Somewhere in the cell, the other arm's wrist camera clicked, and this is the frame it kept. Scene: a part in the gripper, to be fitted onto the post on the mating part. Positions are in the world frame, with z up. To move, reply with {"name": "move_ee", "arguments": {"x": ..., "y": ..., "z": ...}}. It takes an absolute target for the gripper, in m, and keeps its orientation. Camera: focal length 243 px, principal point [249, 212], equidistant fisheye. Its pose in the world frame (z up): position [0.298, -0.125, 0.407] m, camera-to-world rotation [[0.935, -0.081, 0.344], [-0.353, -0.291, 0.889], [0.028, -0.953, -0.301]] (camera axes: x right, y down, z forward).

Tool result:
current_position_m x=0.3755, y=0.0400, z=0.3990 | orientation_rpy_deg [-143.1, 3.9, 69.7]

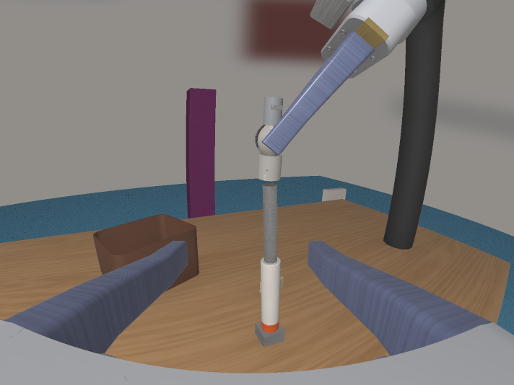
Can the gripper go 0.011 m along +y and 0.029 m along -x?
{"name": "move_ee", "arguments": {"x": 0.3465, "y": 0.0510, "z": 0.3990}}
